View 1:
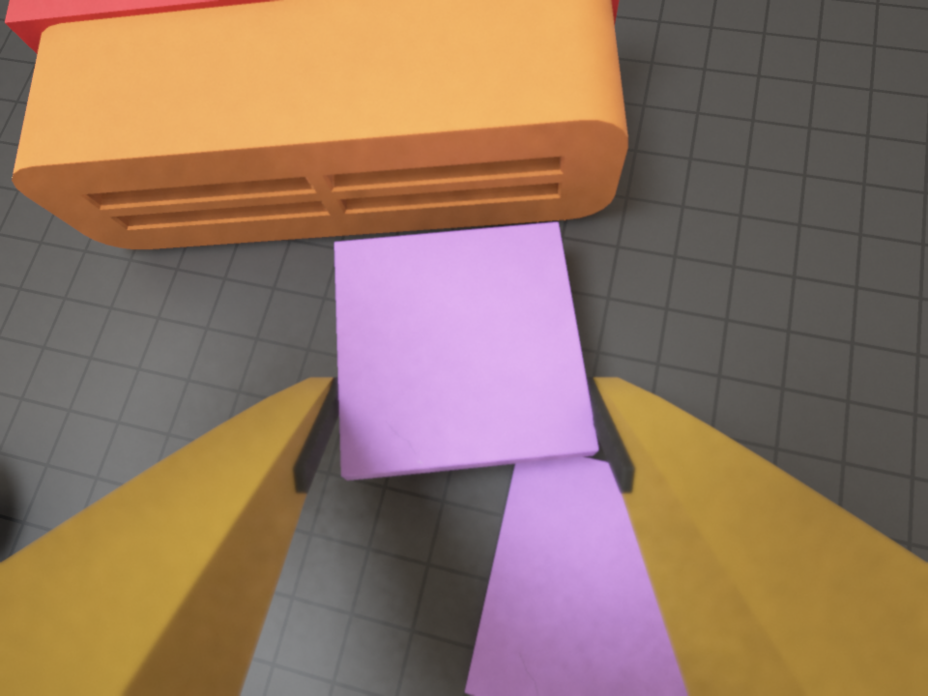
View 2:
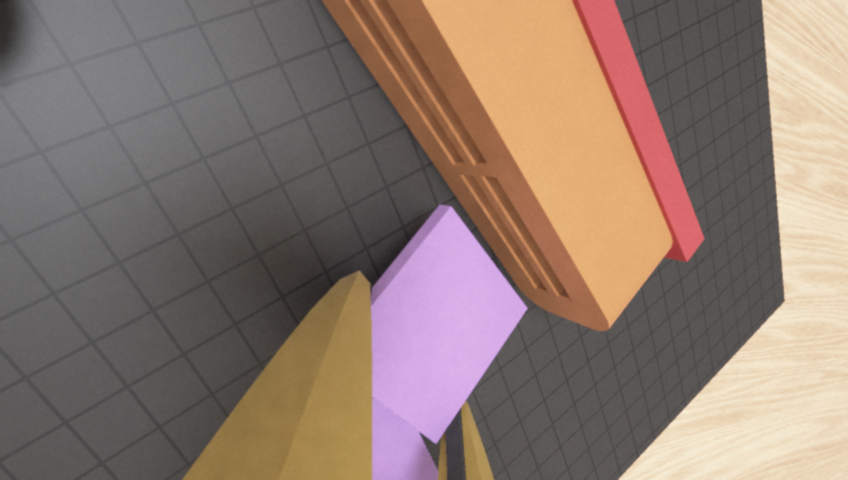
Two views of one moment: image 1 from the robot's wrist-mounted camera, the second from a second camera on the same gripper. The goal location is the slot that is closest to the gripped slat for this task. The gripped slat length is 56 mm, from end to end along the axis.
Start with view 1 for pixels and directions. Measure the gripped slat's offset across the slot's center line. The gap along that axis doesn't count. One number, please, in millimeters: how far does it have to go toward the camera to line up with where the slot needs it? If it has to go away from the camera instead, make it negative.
-1.0 mm
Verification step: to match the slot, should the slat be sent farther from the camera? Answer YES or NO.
YES
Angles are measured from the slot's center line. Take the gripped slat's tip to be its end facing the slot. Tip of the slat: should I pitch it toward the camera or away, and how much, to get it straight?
Toward, 4.1°
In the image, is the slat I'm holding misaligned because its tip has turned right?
No
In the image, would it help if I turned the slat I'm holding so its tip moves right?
Yes
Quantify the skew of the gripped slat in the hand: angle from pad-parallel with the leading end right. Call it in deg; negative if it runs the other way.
-5.7
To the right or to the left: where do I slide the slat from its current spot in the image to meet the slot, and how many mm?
To the right, 0.7 mm
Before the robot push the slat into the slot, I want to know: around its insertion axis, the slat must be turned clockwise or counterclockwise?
Counterclockwise
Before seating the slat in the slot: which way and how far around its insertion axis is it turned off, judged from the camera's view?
clockwise 5.3°
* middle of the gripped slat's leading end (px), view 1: (447, 237)
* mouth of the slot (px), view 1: (449, 198)
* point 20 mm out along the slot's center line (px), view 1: (451, 271)
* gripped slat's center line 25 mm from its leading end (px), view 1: (456, 331)
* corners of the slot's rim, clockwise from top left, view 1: (339, 200), (559, 184), (557, 196), (346, 212)
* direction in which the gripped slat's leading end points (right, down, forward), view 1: [-0.10, -0.93, 0.35]
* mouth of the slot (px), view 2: (507, 238)
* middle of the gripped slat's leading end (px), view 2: (487, 260)
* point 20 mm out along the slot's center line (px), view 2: (469, 279)
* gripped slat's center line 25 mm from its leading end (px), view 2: (443, 320)
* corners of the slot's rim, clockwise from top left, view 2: (462, 176), (472, 177), (547, 292), (536, 288)
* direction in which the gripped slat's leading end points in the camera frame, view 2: [0.60, -0.75, 0.28]
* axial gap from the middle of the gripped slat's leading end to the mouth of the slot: 11.3 mm
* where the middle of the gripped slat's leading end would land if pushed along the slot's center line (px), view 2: (508, 237)
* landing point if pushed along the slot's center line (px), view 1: (446, 196)
